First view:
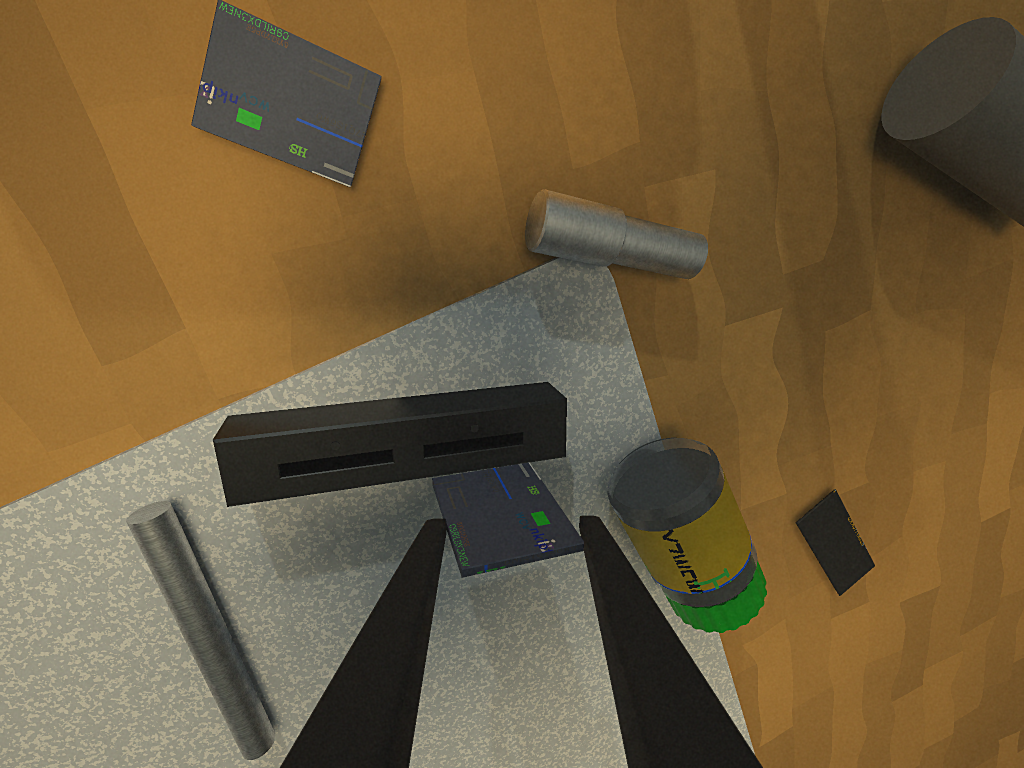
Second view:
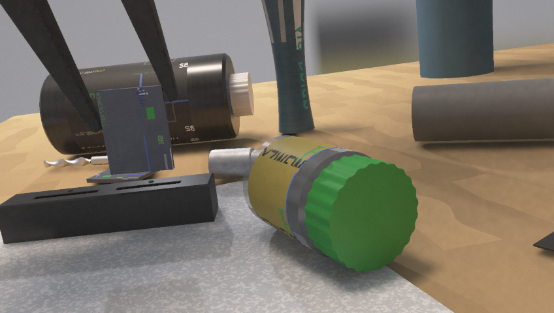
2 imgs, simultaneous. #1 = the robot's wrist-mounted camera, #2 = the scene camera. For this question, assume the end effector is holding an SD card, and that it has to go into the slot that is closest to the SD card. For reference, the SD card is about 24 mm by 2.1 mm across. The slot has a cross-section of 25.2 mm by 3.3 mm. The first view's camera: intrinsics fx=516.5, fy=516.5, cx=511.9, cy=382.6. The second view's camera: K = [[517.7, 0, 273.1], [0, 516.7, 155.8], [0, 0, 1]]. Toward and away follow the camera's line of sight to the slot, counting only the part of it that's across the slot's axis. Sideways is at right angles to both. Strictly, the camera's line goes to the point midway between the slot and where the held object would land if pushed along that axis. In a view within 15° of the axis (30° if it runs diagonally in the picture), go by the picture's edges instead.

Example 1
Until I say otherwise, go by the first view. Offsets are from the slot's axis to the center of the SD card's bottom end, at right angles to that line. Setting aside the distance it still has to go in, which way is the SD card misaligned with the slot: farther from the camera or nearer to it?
Farther
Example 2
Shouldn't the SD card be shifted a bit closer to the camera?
Yes
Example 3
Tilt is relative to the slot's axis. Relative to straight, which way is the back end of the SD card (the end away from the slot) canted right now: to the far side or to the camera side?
Far side
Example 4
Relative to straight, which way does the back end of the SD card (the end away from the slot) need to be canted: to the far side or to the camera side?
Camera side
